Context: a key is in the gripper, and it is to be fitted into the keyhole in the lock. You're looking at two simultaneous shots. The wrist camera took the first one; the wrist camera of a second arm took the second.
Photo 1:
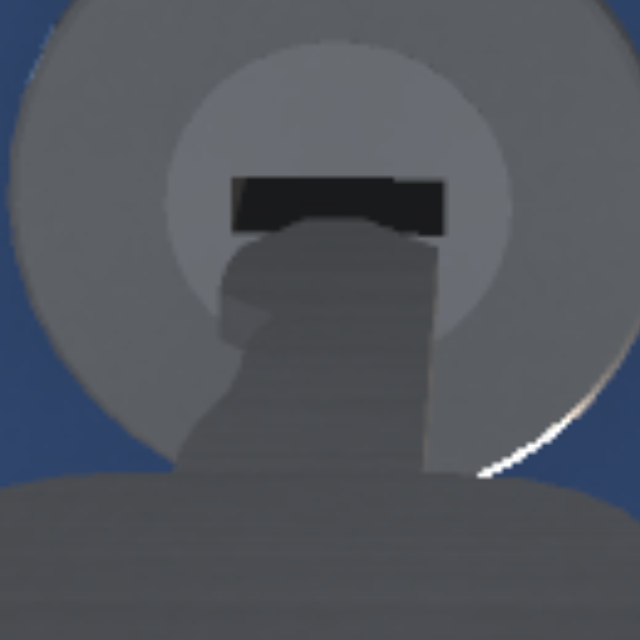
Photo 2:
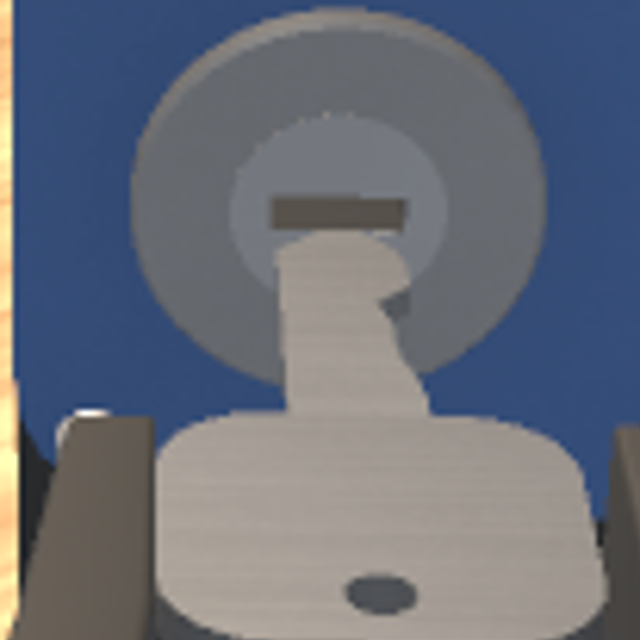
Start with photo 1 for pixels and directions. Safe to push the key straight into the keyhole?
Yes. It's lined up and straight, so push it straight in.
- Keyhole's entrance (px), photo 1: [338, 206]
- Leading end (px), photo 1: [335, 243]
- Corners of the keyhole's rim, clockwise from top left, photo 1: [230, 177], [445, 178], [445, 235], [231, 234]
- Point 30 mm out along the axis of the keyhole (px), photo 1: [290, 522]
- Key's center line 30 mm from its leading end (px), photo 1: [284, 580]
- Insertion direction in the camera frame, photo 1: [0.01, -0.27, 0.96]
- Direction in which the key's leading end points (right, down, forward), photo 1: [0.02, -0.27, 0.96]
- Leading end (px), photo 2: [339, 243]
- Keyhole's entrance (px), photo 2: [338, 213]
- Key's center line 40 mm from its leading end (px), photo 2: [374, 572]
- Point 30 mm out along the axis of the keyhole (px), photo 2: [362, 439]
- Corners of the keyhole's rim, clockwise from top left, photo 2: [271, 195], [406, 197], [404, 231], [270, 229]
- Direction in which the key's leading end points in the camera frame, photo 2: [0.06, -0.40, 0.91]
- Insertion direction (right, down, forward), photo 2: [0.06, -0.40, 0.91]
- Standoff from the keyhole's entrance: 4.4 mm
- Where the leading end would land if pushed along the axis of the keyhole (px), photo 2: [336, 214]
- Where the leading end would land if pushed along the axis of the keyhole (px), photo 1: [341, 205]
